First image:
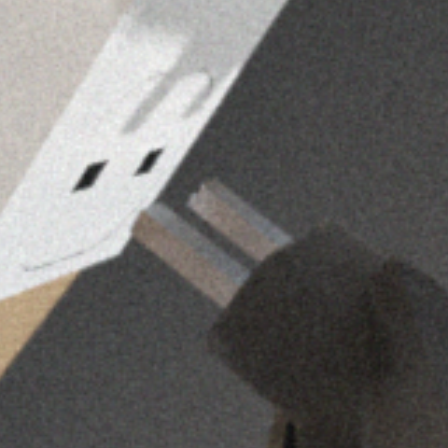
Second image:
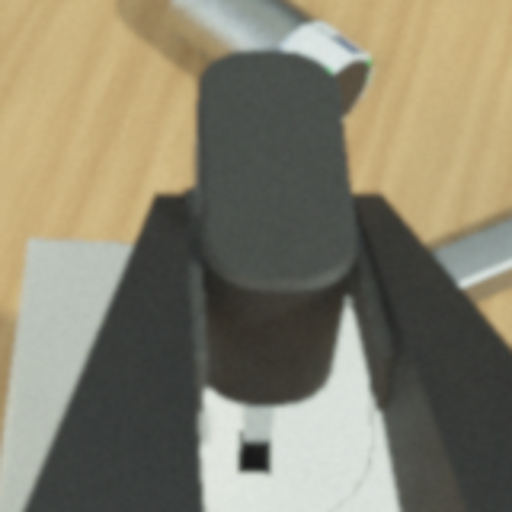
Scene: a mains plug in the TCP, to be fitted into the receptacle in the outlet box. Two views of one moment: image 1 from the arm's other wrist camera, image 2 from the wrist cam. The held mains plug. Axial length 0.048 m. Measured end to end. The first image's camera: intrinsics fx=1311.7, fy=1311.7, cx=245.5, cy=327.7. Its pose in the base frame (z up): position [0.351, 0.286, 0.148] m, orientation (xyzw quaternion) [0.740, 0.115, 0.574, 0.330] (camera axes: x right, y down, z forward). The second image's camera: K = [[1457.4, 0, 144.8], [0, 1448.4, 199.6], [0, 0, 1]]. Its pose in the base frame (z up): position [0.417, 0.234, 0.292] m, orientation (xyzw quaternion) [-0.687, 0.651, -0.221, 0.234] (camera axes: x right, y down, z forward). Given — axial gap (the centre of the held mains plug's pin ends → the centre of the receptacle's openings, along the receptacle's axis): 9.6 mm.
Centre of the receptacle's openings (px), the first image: [121, 168]
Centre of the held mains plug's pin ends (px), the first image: [173, 202]
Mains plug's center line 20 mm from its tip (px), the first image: [277, 285]
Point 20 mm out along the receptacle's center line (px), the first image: [223, 250]
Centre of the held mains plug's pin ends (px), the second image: [252, 357]
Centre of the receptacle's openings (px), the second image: [255, 388]
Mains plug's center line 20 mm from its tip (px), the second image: [260, 283]
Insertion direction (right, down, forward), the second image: [0.00, 0.61, 0.79]
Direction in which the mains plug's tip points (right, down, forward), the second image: [0.00, 0.61, 0.79]
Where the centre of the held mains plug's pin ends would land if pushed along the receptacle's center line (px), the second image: [248, 389]
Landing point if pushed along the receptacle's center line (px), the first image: [123, 163]

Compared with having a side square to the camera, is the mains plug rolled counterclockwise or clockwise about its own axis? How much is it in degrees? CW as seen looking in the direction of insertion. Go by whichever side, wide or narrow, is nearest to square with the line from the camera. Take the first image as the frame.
22° counterclockwise

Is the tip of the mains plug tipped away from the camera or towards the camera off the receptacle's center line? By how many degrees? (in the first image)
0°

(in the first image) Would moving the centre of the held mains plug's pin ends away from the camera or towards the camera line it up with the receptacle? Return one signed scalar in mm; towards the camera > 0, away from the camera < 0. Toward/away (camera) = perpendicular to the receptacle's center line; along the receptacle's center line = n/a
-1

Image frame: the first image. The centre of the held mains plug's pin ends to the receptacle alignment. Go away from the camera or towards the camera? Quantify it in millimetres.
1 mm away

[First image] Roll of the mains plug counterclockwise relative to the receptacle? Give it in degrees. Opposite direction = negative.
+3
